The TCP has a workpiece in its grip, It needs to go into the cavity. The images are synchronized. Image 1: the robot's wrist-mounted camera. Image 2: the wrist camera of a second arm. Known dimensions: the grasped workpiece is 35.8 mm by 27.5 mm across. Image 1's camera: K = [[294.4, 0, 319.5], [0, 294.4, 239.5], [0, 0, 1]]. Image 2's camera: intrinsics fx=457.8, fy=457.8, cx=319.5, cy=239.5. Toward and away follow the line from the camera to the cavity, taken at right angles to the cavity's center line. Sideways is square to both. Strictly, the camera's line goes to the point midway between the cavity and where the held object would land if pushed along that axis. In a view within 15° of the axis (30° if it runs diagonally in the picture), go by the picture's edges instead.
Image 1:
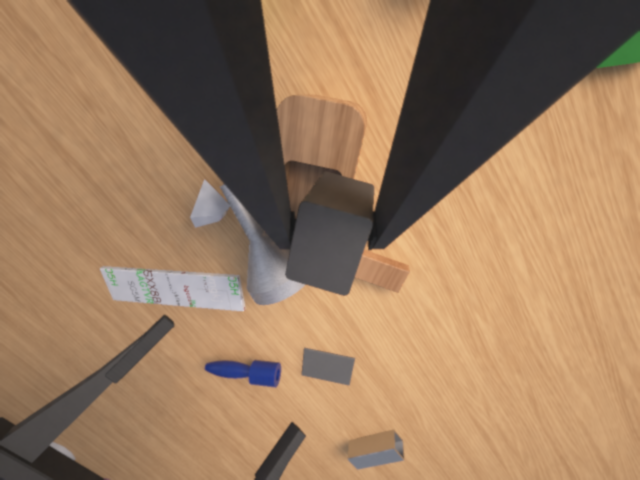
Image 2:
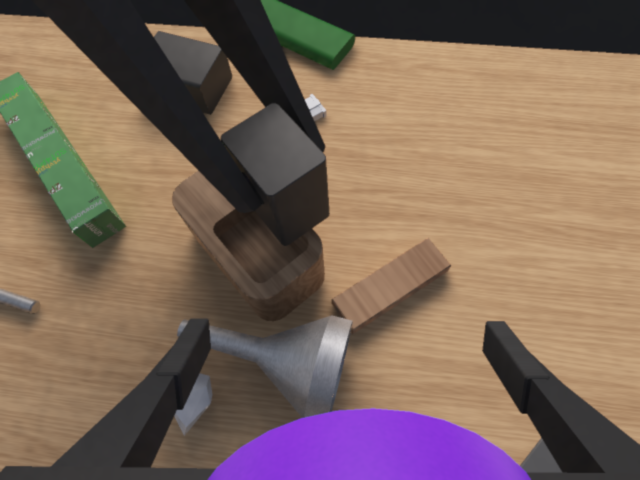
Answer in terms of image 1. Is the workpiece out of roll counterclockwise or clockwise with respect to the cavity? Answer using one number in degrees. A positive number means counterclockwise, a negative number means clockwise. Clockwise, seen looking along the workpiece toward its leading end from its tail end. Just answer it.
-3
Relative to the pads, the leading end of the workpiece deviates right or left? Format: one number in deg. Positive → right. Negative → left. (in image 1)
10
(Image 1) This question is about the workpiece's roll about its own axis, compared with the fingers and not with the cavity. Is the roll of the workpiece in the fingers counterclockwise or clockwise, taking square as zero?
Clockwise
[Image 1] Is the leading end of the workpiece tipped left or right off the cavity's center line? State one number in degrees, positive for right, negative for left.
1
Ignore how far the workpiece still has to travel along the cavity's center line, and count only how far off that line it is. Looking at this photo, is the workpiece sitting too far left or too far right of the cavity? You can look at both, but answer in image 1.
It's sitting too far right.
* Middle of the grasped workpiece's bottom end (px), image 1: (340, 210)
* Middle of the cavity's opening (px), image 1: (308, 201)
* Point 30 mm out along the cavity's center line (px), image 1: (295, 222)
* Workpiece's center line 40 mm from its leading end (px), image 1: (328, 243)
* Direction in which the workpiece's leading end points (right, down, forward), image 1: [0.18, -0.43, 0.88]
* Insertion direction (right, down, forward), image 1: [0.17, -0.44, 0.88]
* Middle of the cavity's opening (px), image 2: (260, 236)
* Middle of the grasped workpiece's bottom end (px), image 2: (286, 204)
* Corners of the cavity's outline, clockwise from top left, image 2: (209, 227), (261, 189), (312, 244), (259, 287)
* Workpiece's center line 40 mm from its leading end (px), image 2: (274, 157)
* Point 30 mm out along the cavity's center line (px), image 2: (249, 206)
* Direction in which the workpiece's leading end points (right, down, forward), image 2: [0.05, 0.40, 0.91]
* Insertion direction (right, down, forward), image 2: [0.04, 0.40, 0.91]
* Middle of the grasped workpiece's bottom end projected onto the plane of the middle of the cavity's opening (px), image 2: (287, 211)
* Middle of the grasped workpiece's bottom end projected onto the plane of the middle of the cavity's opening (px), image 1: (341, 205)
